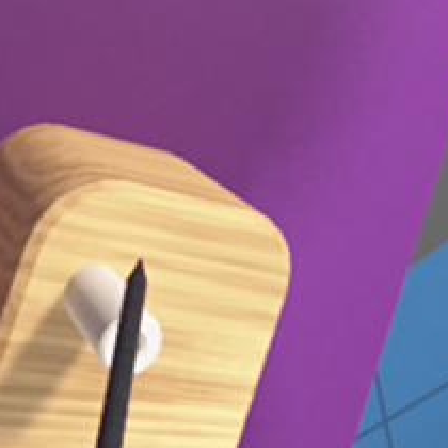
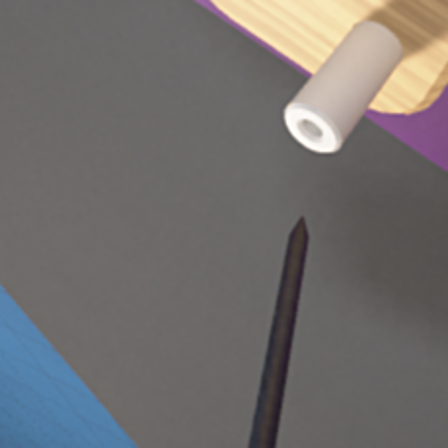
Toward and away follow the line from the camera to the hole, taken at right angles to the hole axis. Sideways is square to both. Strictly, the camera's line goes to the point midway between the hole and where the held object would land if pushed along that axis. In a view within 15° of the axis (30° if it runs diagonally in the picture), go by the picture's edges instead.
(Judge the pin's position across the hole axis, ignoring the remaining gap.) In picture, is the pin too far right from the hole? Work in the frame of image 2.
Yes
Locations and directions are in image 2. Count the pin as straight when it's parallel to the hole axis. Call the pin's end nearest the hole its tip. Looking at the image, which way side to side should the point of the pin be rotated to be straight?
Right
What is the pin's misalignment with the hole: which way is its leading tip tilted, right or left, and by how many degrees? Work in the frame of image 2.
Left, 16 degrees
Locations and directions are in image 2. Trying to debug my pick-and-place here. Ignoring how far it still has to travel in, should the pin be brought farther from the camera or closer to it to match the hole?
Closer
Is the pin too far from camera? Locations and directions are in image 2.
Yes
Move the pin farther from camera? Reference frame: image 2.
No
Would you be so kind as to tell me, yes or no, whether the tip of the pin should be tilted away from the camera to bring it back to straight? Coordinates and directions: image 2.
No
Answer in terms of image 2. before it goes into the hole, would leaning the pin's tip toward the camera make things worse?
no
